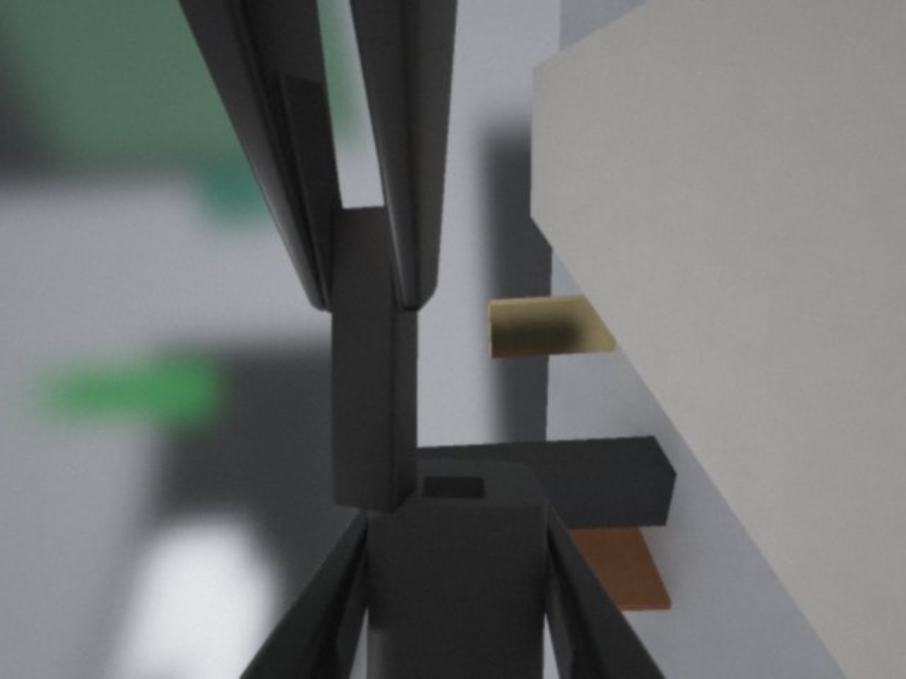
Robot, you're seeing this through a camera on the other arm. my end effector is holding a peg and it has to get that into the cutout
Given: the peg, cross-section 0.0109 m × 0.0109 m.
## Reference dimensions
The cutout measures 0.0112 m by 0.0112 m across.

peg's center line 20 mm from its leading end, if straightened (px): [378, 373]
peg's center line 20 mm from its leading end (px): [376, 373]
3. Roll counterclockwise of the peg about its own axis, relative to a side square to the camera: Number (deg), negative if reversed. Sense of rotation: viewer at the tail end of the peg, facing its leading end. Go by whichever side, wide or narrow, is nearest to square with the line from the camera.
-24
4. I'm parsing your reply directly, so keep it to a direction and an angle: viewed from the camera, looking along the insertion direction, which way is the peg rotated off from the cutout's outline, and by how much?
clockwise 13°
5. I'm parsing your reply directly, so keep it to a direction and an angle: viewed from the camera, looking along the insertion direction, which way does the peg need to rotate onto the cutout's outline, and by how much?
counterclockwise 13°
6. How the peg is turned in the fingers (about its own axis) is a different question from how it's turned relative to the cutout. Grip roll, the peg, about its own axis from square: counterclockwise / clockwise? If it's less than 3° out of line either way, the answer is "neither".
neither
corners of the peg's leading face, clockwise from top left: [328, 506], [360, 482], [419, 488], [395, 514]
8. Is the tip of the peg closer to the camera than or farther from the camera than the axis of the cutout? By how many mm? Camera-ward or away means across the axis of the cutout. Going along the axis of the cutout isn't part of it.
5 mm closer
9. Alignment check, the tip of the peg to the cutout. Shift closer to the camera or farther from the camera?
farther
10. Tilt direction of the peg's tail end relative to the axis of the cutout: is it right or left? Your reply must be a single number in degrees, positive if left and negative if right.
1
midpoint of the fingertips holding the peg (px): [376, 302]
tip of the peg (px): [376, 497]
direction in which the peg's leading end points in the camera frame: [-0.01, 1.00, 0.03]
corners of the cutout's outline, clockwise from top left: [424, 475], [483, 477], [487, 498], [418, 497]
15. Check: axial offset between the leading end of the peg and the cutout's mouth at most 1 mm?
yes
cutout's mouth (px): [453, 486]
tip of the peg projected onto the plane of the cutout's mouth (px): [376, 498]
